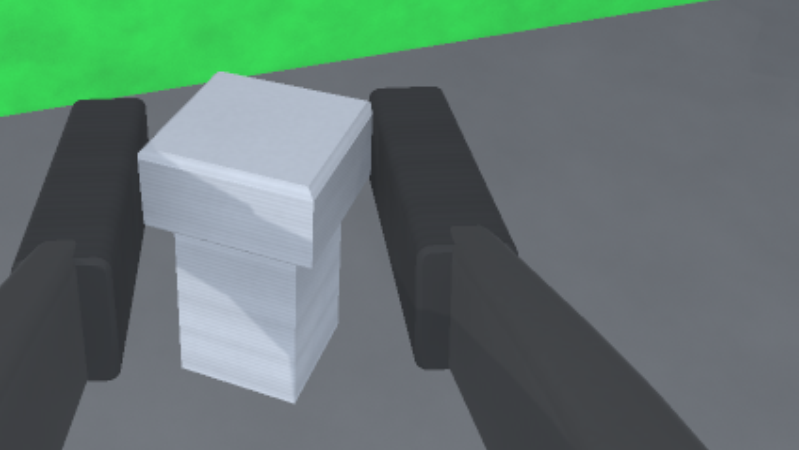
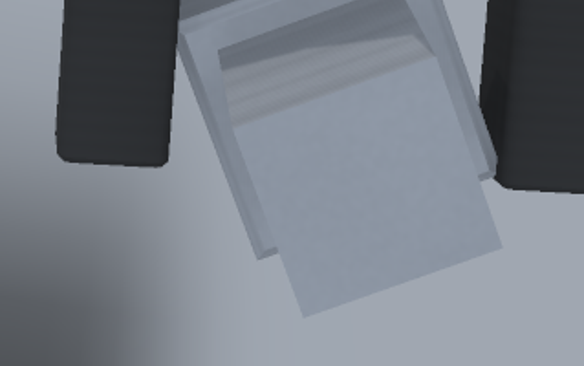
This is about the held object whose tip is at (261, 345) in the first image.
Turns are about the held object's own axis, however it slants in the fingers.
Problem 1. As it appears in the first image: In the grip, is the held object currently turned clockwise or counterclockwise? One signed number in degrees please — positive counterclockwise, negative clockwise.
-25
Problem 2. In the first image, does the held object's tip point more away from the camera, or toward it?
Away
